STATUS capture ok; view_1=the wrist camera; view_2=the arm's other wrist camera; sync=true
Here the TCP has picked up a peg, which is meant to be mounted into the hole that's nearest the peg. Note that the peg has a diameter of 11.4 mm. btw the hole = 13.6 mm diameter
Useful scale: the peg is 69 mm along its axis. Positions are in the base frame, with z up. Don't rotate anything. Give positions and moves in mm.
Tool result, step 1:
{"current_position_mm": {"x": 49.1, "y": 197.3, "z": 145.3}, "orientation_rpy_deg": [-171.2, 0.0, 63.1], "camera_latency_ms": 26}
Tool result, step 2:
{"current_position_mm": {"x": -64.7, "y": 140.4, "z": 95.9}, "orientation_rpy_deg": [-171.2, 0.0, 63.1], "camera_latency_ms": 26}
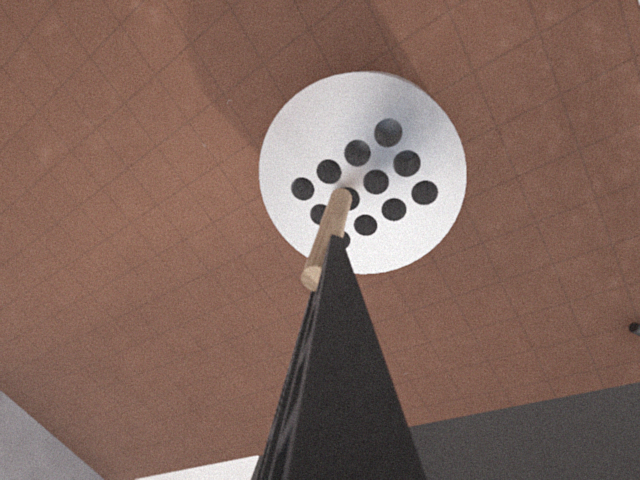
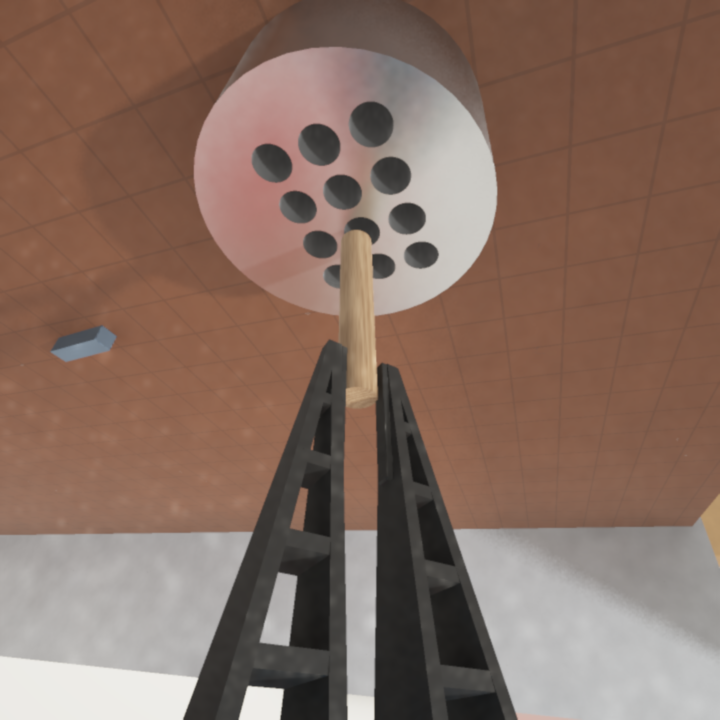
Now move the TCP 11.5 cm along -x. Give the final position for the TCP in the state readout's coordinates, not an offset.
{"x": -179.7, "y": 140.4, "z": 95.9}
